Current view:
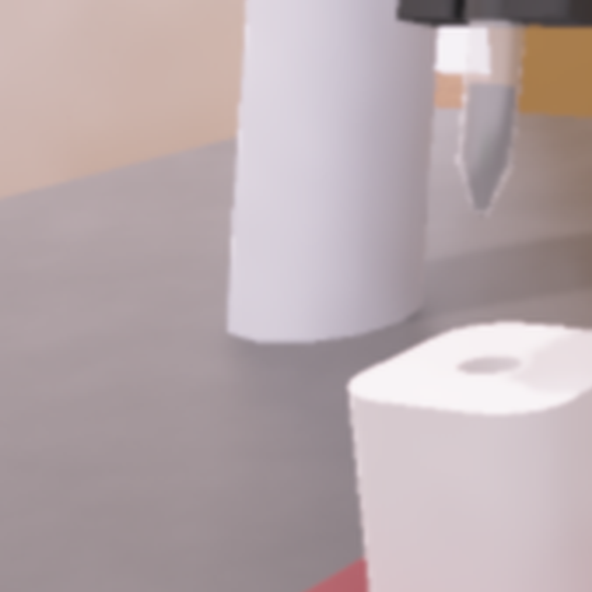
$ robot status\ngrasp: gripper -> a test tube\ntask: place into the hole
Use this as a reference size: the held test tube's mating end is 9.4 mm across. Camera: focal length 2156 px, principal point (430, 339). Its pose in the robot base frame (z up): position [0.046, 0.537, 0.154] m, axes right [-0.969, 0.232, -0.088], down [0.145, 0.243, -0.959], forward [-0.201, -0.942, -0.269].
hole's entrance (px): (489, 365)
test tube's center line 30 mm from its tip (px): (496, 35)
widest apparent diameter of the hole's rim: 68 px
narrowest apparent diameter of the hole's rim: 19 px
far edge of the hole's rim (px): (488, 355)
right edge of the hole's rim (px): (523, 362)
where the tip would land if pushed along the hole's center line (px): (493, 369)

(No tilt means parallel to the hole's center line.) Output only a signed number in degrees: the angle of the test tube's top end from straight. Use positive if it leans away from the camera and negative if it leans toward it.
13

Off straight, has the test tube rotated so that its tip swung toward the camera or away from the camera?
Toward the camera

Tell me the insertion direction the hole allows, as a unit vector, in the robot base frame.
[0.00, 0.00, -1.00]

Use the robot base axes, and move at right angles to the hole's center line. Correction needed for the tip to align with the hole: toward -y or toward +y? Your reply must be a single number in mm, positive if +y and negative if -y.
-3.2

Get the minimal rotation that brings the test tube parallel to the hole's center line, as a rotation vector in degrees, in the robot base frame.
[-11, 13, 0]

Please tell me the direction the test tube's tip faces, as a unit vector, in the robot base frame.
[0.22, 0.18, -0.96]

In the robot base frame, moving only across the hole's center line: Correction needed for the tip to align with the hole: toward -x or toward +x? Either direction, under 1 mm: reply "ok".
ok

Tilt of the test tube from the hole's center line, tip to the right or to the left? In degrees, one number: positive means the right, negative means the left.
-10

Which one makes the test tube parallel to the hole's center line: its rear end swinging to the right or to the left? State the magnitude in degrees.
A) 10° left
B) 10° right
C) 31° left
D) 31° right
A
